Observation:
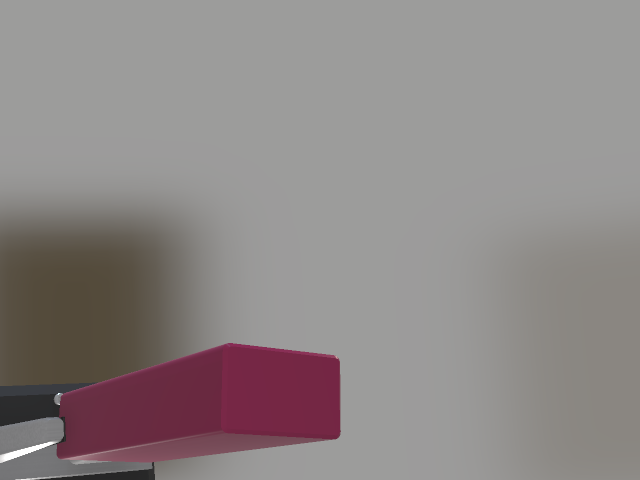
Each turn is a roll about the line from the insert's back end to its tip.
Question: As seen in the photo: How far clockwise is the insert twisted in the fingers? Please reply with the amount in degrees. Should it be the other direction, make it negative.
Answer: +6
